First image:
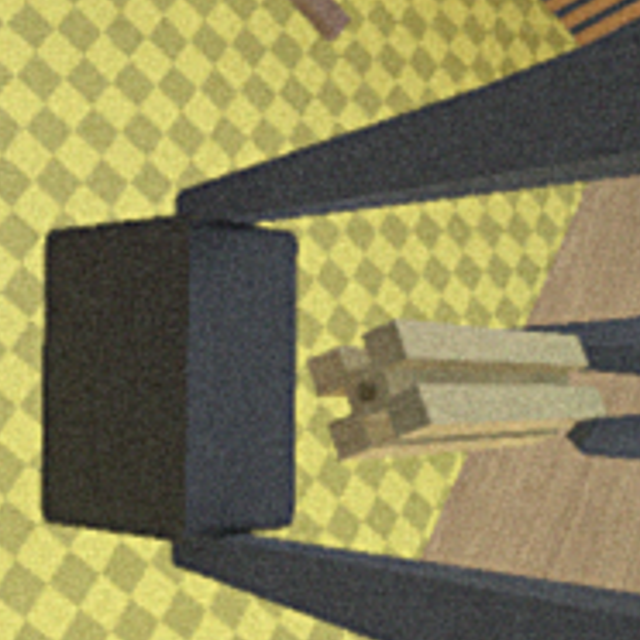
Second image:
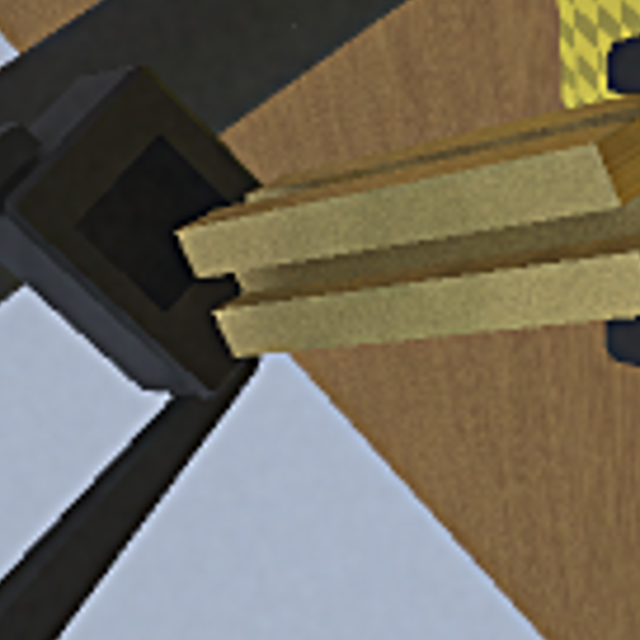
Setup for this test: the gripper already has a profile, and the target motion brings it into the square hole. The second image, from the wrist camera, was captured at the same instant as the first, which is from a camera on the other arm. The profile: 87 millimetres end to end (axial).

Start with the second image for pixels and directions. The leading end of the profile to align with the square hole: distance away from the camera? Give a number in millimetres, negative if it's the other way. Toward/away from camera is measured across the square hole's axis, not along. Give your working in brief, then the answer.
The second image: tip at (259, 264), square hole at (163, 223)
The first image: tip at (366, 391), square hole at (228, 359)
Let g be the gap along the axis, d the offset away from the second image's camera, and s the offset downward in the second image
s ≈ 6.6 mm
In the second image it looks 13.3 mm out along the axis: 0.4 g + 0.91 d - 0.03 s = 13.3
In the first image it looks 25.0 mm out along the axis: 0.69 g - 0.49 d + 0.53 s = 25.0
Solving: g = 31.8 mm, d = 0.9 mm
Final answer: -0.9
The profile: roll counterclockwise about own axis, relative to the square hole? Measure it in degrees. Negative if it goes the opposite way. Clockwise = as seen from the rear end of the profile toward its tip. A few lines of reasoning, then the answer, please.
Across its tip, its midline runs from (231, 202) to (287, 325)
Matched to the square hole, that would run from (212, 217) to (305, 309)
So it's rolled about 22° clockwise
Final answer: -22
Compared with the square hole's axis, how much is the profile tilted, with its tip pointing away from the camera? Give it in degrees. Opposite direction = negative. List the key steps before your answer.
If it were straight, the profile would be seen about 27° from end-on
It's seen about 32° from end-on
Its rear end leans 32 - 27 = 5° away from the camera, so its tip points towards the camera
Final answer: -5
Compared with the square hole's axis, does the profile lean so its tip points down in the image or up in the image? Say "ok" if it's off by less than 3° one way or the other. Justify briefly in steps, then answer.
Tip at (259, 264)
50 mm back along its center line: (474, 227)
If it were straight, that would be at (448, 264)
The difference has a component of 36.0 px up in the image
At about 8.03 px/mm, that's 36.0 / 8.03 = 4.5 mm
Its rear end leans asin(4.5 / 50) = 5° that way, so its tip points down in the image
Final answer: Down
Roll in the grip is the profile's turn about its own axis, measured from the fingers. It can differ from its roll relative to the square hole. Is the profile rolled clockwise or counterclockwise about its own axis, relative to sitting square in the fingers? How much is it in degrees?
Counterclockwise, 24°
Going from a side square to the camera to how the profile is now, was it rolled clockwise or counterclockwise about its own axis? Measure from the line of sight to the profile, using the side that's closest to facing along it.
Counterclockwise
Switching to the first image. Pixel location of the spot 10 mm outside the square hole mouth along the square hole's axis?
(269, 360)
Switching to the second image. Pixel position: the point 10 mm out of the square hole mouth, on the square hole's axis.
(190, 222)
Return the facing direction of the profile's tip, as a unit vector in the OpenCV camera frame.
[-0.71, 0.13, 0.69]
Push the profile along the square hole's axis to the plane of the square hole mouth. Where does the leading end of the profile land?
(168, 264)
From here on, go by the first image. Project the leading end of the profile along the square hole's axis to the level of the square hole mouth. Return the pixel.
(247, 390)
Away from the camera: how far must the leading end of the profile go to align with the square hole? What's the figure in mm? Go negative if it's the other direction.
4.3
